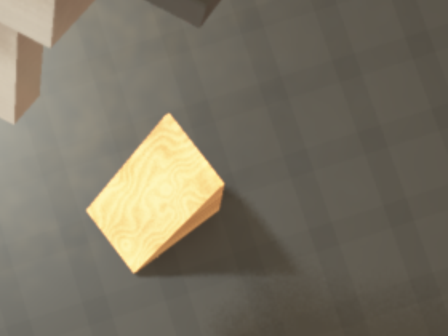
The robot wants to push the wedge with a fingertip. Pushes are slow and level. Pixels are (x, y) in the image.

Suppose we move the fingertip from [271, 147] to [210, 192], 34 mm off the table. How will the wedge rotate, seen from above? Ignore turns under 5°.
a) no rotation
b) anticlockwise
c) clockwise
c
